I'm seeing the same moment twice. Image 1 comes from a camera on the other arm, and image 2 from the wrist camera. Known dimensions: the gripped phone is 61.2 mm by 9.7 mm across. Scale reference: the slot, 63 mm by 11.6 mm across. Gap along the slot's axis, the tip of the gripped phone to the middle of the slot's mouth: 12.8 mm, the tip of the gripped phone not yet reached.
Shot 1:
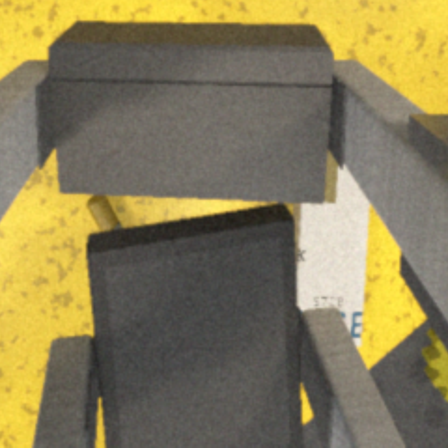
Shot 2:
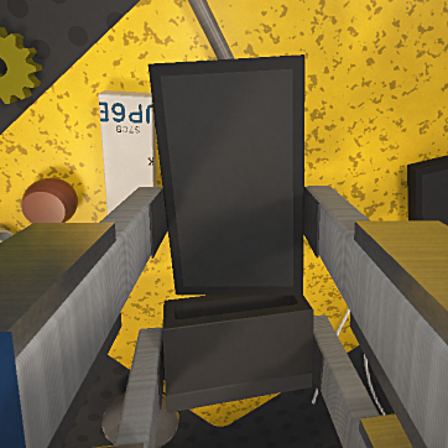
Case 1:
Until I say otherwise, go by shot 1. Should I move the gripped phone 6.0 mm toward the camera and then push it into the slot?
No. That move goes the wrong way. Tilt the gripped phone's rear end 3° left and 7° away from the camera, pivoting on its tip. Roll it 14° counterclockwise, as seen from its rear end. Shift the gripped phone 6.0 mm away from the camera. Then guide it straight in.
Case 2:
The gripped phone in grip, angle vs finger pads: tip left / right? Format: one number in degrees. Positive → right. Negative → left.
-3
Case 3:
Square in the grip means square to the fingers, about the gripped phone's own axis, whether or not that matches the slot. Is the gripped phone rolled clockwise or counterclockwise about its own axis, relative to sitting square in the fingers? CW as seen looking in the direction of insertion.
Clockwise
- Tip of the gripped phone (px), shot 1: (191, 226)
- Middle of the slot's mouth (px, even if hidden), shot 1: (191, 175)
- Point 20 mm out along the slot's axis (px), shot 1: (192, 232)
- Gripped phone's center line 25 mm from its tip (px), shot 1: (196, 303)
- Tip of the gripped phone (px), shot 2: (238, 288)
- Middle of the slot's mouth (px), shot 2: (236, 304)
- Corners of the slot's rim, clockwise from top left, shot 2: (174, 305), (290, 290), (299, 304), (174, 320)
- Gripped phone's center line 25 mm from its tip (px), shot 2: (236, 242)
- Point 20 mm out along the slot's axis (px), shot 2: (236, 268)
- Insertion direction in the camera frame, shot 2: [0.01, 0.99, 0.15]
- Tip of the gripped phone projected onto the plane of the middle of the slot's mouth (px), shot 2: (238, 312)
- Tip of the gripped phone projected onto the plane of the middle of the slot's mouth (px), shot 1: (191, 188)
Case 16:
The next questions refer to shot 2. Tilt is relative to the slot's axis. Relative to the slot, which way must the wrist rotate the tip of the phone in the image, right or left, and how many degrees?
Left, 2 degrees
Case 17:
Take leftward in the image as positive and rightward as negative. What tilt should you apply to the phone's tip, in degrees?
2°
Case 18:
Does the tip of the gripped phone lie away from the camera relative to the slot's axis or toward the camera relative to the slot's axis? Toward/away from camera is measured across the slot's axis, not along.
Toward
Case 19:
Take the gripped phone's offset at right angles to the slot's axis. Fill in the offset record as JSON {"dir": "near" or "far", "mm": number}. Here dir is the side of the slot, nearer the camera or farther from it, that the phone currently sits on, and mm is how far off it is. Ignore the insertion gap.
{"dir": "near", "mm": 5.9}
